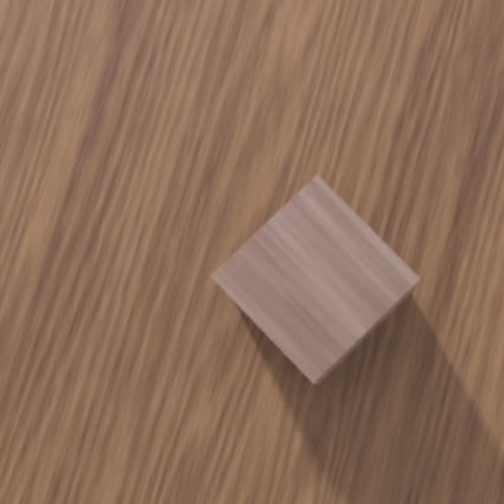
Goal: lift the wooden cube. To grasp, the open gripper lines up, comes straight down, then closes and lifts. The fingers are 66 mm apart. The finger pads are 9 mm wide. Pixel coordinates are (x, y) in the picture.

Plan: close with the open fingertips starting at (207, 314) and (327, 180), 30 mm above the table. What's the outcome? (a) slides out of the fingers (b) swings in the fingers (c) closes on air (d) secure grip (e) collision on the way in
d
